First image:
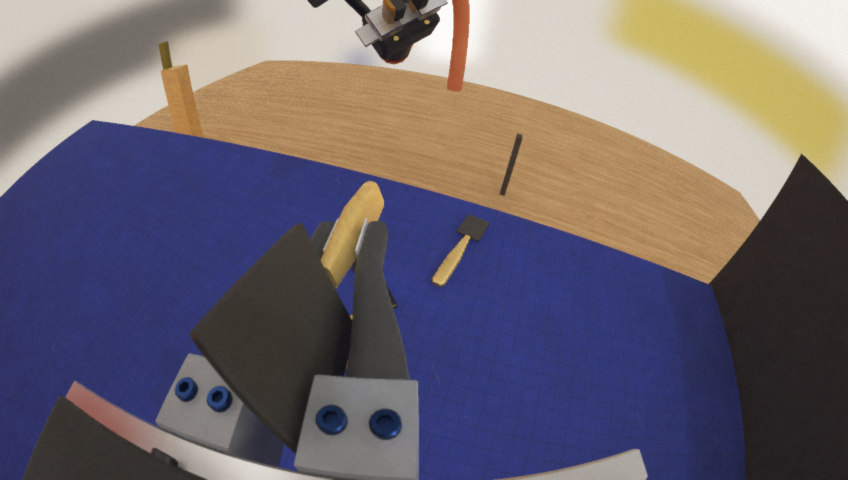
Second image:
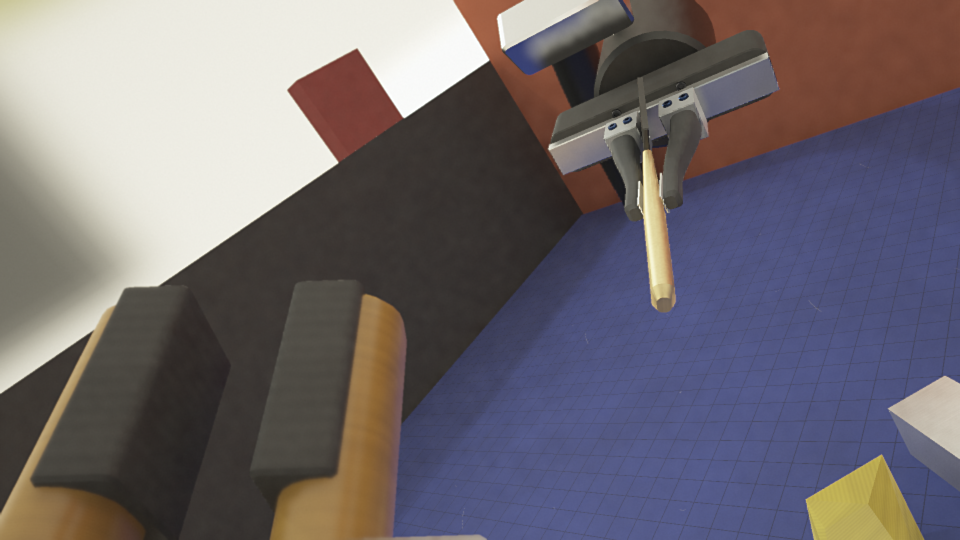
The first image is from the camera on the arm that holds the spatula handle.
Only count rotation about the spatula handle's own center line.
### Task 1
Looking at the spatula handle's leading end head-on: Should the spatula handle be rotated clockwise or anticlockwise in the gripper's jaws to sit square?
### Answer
anticlockwise
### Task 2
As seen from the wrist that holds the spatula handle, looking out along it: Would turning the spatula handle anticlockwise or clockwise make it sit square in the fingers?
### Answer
clockwise
